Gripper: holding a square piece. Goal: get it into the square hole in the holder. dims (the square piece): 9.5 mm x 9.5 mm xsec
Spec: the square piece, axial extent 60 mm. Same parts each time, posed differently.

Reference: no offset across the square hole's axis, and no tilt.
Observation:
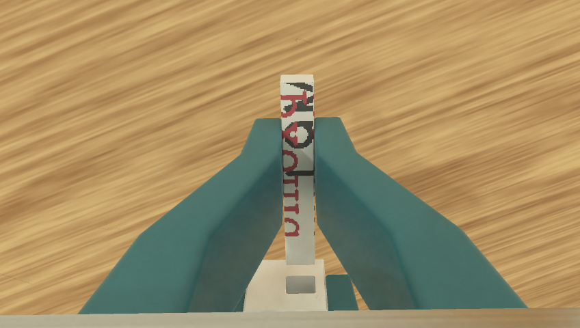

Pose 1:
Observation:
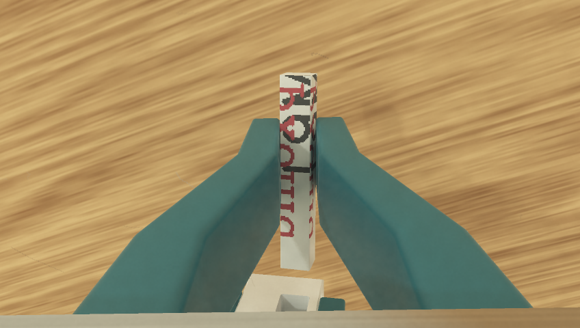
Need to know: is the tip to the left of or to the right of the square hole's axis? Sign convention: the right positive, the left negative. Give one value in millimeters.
2
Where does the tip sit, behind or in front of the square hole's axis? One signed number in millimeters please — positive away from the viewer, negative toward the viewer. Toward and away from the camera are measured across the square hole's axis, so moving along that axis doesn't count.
0
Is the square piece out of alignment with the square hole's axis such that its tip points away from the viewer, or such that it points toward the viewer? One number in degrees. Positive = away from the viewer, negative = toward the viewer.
-9
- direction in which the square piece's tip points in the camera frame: [0.00, 0.97, 0.25]

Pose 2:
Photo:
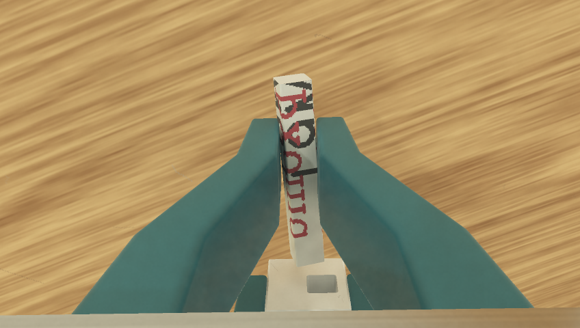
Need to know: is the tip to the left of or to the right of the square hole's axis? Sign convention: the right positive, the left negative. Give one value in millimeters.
-5
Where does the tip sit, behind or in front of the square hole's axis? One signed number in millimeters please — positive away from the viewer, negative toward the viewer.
2
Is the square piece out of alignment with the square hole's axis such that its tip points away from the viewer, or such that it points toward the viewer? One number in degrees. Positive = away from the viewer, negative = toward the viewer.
0
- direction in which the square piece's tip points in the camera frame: [0.09, 0.92, 0.38]

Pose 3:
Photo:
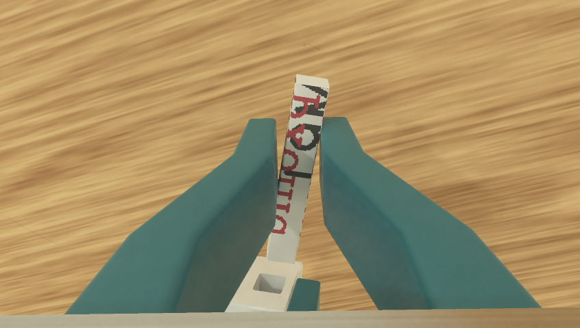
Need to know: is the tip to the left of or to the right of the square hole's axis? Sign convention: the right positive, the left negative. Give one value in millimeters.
3
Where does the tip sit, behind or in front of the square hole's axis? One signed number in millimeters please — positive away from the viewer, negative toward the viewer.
-3
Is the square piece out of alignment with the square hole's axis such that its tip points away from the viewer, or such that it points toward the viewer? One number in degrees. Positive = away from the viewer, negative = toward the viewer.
2
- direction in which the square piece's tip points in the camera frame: [-0.16, 0.89, 0.42]

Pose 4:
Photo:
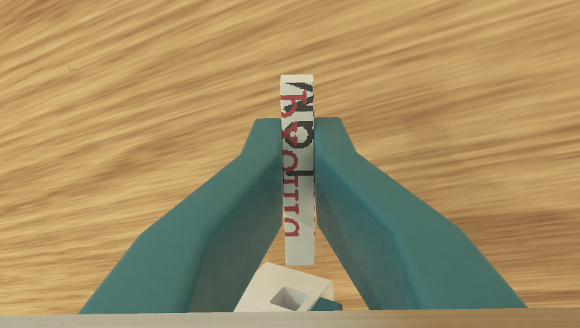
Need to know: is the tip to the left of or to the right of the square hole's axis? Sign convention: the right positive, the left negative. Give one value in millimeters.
4
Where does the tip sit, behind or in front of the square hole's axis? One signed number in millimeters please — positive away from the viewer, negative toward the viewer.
6
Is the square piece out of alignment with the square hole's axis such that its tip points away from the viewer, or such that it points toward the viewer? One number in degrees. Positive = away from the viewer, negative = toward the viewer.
0
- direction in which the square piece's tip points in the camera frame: [0.02, 0.92, 0.39]

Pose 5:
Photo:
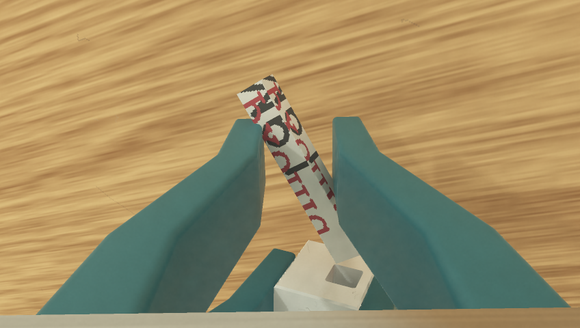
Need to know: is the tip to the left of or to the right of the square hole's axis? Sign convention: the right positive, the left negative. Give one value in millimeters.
2
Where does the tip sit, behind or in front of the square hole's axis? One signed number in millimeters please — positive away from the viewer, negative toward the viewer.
0
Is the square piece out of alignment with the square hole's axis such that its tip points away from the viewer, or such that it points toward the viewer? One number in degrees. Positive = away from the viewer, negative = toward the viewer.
-10
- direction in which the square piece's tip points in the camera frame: [0.50, 0.86, 0.14]

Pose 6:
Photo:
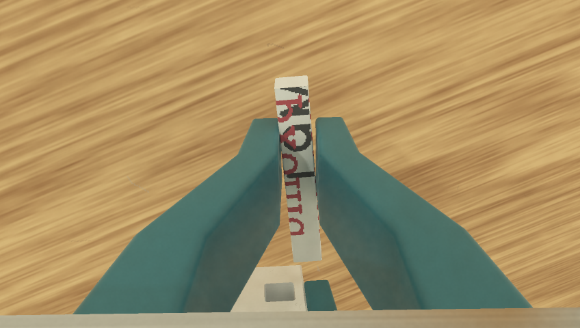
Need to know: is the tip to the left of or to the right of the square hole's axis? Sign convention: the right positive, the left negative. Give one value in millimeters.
10
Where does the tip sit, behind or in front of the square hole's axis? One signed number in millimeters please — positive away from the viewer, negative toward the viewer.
5
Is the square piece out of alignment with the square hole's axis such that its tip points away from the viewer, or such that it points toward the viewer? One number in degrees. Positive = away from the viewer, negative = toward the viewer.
4
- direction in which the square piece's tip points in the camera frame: [0.09, 0.88, 0.46]

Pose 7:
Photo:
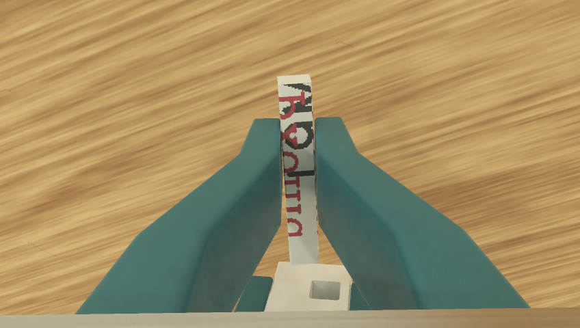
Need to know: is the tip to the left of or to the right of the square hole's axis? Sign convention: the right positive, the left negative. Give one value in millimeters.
-7
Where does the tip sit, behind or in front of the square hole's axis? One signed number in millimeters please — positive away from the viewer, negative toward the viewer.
2
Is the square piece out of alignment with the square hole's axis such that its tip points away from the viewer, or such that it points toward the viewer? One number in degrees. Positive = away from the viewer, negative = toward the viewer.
1
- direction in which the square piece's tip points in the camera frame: [0.06, 0.91, 0.41]
